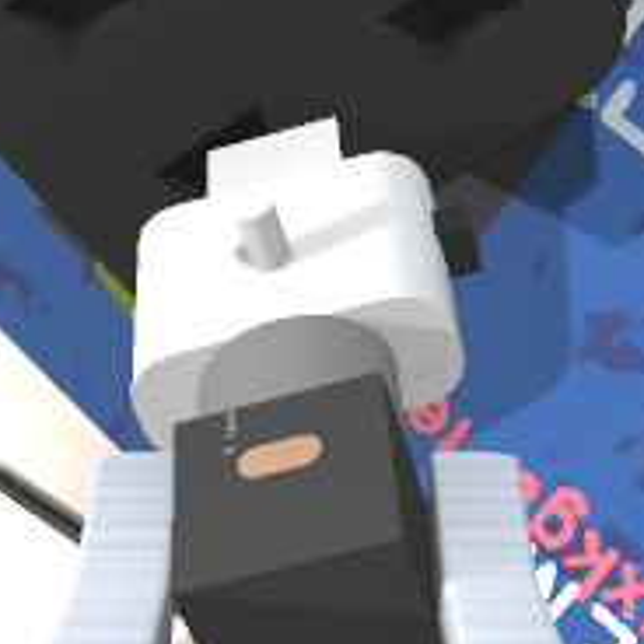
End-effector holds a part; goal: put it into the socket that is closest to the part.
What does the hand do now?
Tilt the part's tail end 3° to the left and 4° toward the viewer, pivoting on its tip. Turn it 21° anticlockwise, as seen from its tail end. Move the part 6 mm to the left and 4 mm away from the viewer. Then slide it straight in.
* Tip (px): (282, 164)
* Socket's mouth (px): (228, 167)
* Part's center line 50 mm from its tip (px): (303, 462)
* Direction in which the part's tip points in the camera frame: [-0.05, -0.57, 0.82]
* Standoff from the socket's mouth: 6 mm
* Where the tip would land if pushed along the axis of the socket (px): (283, 140)
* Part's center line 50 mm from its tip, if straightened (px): (276, 432)
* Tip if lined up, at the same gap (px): (226, 190)
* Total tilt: 5°
